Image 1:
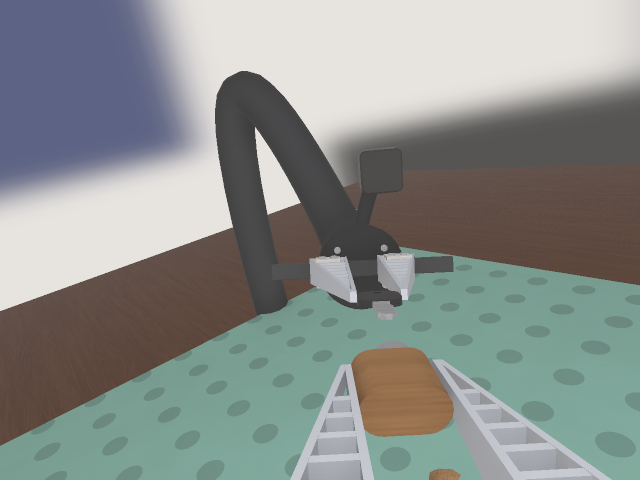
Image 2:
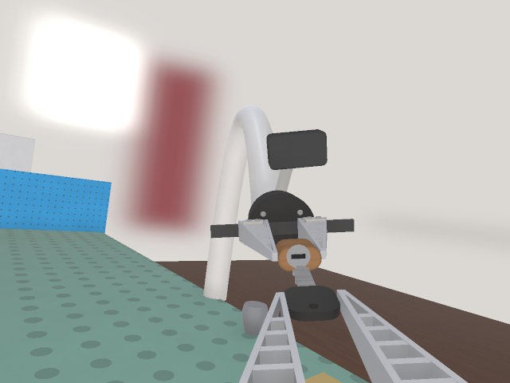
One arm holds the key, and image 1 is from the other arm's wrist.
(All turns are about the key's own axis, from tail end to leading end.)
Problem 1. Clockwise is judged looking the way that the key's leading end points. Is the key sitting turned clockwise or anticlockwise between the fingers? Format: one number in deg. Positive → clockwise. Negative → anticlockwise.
0
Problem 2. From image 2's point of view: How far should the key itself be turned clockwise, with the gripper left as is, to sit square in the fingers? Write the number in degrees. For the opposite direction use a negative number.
0
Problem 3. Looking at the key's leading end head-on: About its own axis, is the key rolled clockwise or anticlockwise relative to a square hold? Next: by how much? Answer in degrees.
0°
